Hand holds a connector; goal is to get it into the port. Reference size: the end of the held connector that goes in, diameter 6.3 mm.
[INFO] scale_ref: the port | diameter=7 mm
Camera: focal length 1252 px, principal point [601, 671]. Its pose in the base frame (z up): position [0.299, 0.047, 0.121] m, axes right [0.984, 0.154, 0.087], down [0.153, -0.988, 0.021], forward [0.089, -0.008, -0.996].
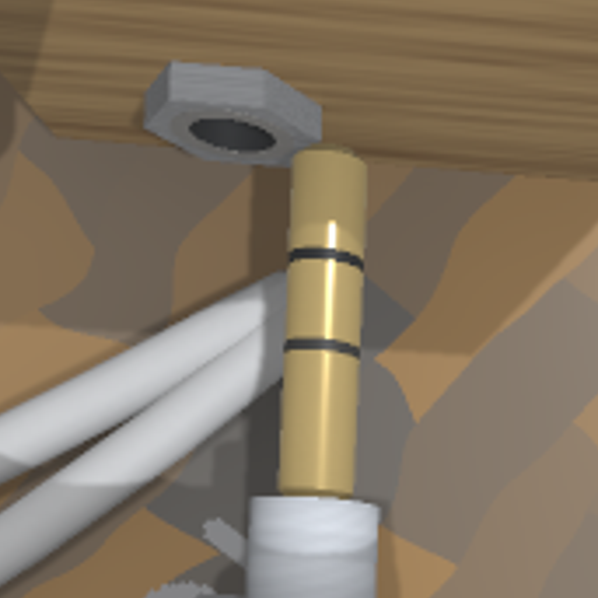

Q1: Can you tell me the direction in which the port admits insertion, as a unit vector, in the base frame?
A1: [-0.11, 0.99, 0.00]
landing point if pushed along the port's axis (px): [331, 151]

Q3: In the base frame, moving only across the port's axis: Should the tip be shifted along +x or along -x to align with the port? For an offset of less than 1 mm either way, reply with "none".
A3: -x
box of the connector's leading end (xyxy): [304, 142, 357, 163]
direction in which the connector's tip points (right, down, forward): [0.05, -1.00, -0.02]
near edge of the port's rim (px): [231, 118]
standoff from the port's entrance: 0.02 cm

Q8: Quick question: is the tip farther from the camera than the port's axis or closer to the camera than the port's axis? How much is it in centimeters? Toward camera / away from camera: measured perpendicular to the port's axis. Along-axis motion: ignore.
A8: farther, 0.04 cm

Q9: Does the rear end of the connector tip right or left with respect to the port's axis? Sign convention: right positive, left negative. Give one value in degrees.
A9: 0

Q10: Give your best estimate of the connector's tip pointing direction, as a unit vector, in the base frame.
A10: [-0.11, 0.99, 0.00]

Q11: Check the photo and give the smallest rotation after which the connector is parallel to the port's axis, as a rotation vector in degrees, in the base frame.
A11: [0, 0, 0]
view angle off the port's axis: 69°
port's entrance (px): [232, 135]
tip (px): [331, 153]
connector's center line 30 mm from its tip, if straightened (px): [315, 504]
